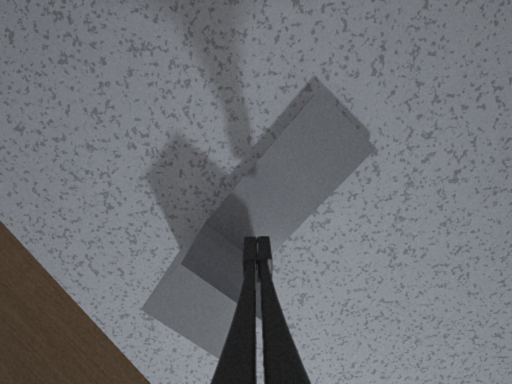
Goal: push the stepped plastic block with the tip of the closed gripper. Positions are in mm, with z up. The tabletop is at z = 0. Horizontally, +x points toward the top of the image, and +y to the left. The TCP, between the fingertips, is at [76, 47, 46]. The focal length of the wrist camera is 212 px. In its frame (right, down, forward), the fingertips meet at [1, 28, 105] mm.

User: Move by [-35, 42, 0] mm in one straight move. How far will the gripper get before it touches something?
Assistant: About 15 mm
